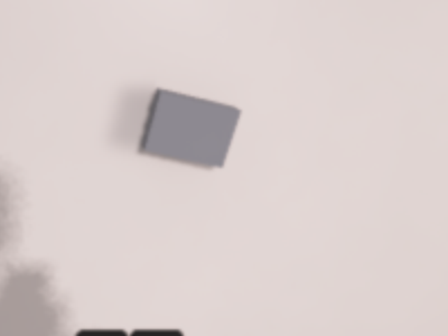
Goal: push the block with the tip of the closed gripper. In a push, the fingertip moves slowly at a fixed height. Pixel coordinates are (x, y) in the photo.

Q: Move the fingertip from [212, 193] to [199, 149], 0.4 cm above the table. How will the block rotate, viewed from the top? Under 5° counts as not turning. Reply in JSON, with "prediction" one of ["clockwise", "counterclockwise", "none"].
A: {"prediction": "counterclockwise"}
